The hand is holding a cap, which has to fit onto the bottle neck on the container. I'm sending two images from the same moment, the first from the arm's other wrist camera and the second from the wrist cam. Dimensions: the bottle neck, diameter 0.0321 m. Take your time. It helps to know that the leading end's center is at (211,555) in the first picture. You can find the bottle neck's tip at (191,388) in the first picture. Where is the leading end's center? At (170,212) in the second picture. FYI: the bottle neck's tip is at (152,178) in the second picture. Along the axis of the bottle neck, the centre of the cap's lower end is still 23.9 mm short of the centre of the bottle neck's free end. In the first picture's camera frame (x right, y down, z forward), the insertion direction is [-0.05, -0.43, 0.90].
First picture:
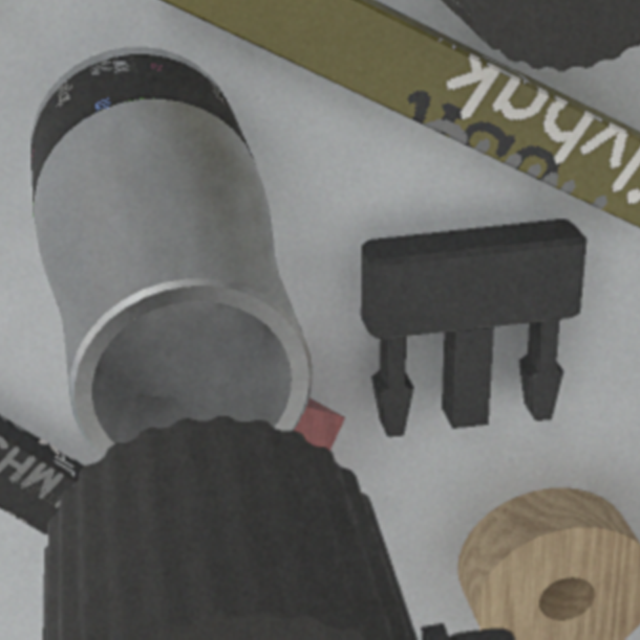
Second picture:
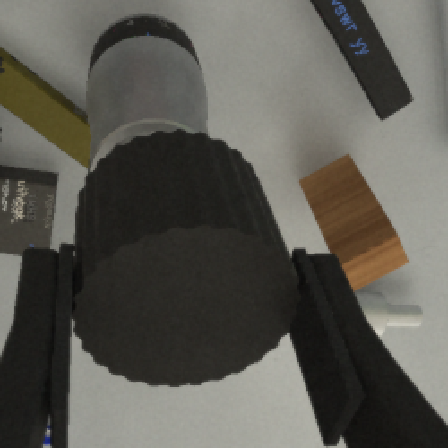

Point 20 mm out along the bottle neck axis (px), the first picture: (215,486)
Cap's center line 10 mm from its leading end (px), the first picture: (220,617)
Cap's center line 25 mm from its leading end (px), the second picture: (185,297)
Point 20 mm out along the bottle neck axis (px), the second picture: (156,226)
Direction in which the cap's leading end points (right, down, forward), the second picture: [-0.03, -0.52, 0.86]
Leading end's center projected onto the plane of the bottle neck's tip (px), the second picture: (164,155)
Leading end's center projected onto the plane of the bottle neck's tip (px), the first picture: (184,431)
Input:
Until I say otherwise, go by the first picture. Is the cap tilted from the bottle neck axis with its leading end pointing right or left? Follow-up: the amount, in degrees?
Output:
Right, 2°
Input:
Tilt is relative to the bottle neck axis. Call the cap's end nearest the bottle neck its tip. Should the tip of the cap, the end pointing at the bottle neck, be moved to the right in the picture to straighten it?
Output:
No
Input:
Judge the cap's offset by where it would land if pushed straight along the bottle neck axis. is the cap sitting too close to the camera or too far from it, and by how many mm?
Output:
too far from the camera, 6.5 mm
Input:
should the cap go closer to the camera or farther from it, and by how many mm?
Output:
closer to the camera, 6.5 mm
